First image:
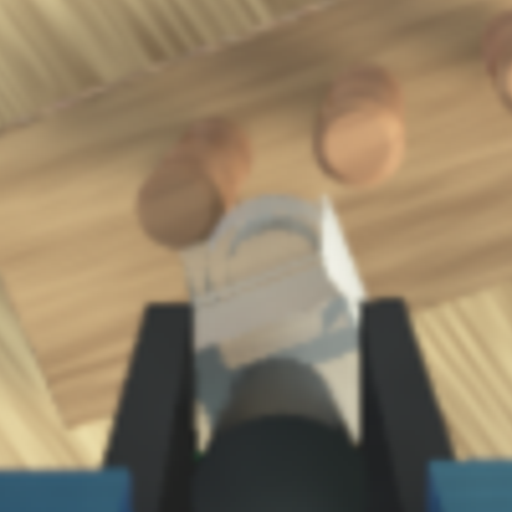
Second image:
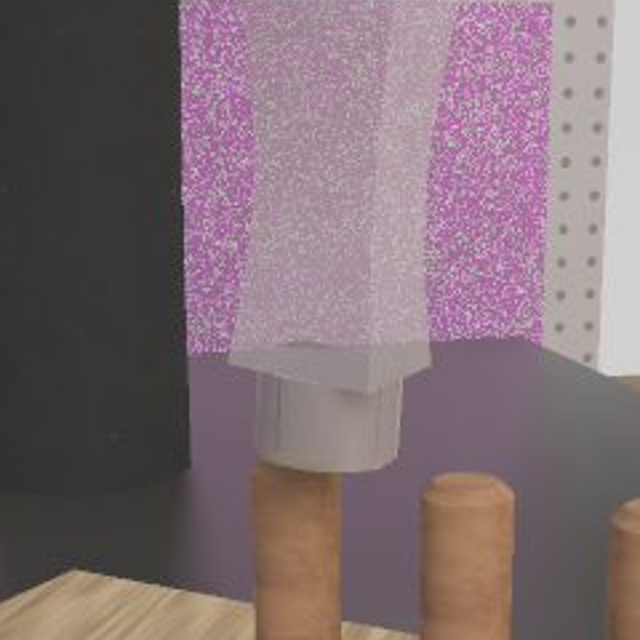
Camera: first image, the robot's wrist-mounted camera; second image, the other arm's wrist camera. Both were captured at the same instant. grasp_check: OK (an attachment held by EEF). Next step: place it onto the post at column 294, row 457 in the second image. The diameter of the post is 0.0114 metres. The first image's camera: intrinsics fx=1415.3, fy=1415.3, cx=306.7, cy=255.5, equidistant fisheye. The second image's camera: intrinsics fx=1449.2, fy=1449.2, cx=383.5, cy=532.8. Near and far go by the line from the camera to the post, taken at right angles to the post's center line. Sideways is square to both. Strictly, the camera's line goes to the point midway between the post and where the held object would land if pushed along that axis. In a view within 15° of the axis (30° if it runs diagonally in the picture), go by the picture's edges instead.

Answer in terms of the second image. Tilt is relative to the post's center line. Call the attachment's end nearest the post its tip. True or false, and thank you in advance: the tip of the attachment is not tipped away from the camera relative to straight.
False
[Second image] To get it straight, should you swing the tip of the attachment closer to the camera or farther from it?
closer
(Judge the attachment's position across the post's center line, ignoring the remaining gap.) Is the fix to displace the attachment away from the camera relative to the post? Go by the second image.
Yes
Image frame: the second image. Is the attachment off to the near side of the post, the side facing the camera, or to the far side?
near
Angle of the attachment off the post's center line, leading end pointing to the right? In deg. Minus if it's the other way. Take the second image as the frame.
-4
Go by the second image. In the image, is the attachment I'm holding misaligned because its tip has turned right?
No
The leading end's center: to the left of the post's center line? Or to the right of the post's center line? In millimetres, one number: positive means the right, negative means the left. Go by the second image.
+3.9
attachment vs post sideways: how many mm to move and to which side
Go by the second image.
3.9 mm, left
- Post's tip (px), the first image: (178, 210)
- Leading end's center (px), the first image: (275, 260)
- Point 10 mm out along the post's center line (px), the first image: (164, 229)
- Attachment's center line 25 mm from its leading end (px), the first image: (277, 321)
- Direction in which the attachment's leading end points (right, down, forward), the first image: [-0.03, -0.25, 0.97]
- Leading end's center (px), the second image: (326, 450)
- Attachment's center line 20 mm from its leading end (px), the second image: (335, 282)
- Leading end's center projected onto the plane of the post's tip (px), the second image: (326, 485)
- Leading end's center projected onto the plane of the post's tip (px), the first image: (278, 252)
